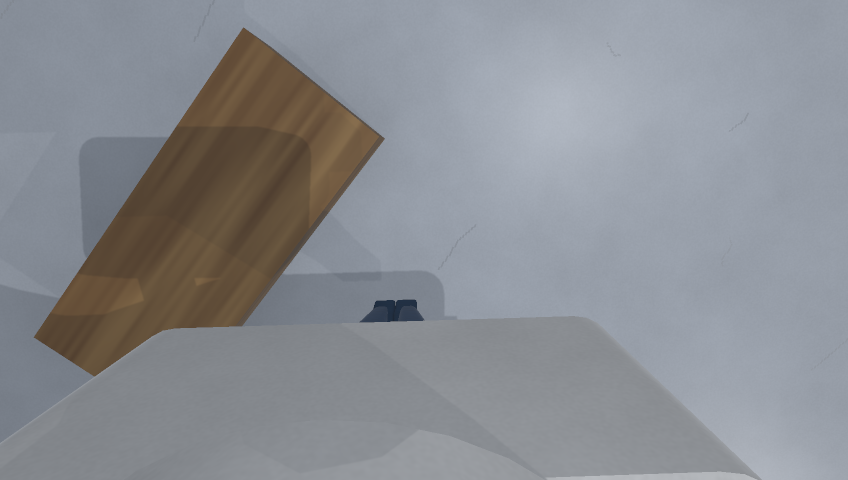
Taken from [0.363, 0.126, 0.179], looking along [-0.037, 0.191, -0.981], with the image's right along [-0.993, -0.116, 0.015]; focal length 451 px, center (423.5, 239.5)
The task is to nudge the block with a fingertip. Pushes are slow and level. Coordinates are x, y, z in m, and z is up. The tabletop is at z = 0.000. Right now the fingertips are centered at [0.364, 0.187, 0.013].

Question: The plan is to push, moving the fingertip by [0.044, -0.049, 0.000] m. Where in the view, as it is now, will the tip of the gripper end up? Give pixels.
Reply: [290, 170]

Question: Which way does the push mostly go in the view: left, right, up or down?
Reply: up

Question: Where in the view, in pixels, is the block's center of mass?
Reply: [217, 233]

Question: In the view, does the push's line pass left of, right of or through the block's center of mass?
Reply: Right of it

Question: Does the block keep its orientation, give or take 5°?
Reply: No.
